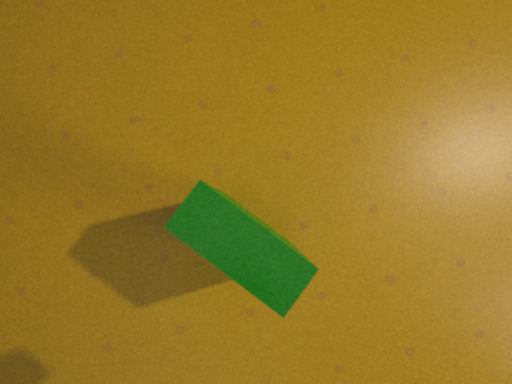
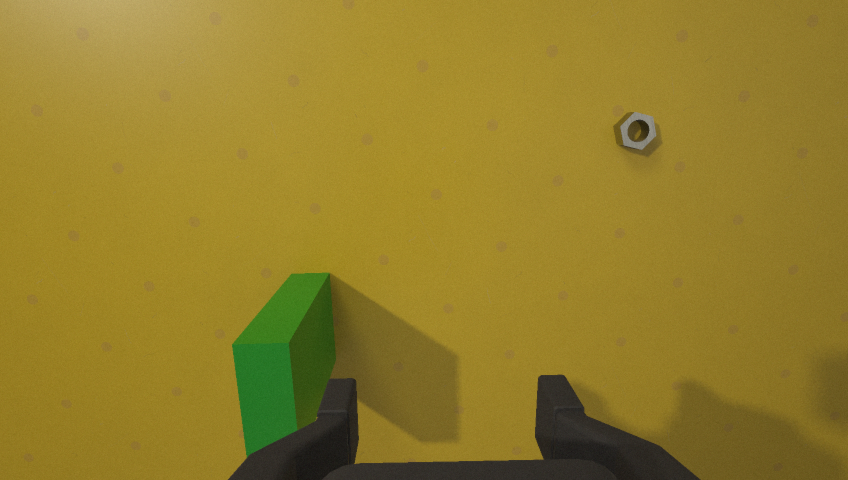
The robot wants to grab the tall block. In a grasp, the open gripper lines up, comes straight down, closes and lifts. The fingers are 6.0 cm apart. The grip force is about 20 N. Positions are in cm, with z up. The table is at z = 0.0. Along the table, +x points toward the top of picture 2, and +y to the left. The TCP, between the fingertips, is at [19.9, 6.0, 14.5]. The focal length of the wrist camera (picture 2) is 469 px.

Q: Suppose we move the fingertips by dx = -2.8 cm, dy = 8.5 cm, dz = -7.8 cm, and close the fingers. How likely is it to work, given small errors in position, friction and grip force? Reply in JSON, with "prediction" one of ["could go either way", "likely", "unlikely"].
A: {"prediction": "likely"}

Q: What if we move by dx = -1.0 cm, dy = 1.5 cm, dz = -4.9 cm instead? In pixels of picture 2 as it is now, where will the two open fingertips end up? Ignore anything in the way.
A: [338, 366] and [473, 363]

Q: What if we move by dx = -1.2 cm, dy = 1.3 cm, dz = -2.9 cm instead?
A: [334, 395] and [483, 392]

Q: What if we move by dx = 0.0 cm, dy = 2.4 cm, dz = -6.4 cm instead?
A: [321, 330] and [449, 328]

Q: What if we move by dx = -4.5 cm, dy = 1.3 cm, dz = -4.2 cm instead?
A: [342, 444] and [477, 442]

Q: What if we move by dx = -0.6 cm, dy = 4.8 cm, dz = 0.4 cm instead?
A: [208, 436] and [392, 433]

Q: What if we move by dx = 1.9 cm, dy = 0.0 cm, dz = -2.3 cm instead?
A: [363, 328] and [523, 325]

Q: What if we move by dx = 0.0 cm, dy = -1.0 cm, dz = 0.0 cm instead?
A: [386, 410] and [564, 406]
